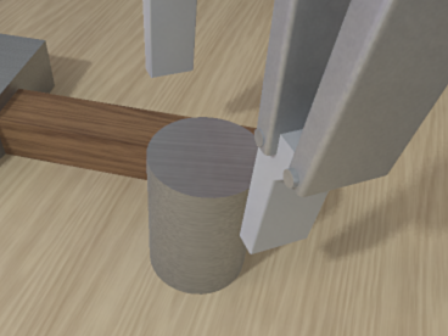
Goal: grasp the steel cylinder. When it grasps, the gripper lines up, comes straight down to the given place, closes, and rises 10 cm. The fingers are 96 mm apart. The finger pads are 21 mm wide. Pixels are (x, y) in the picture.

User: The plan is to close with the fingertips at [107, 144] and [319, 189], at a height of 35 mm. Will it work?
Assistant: No.
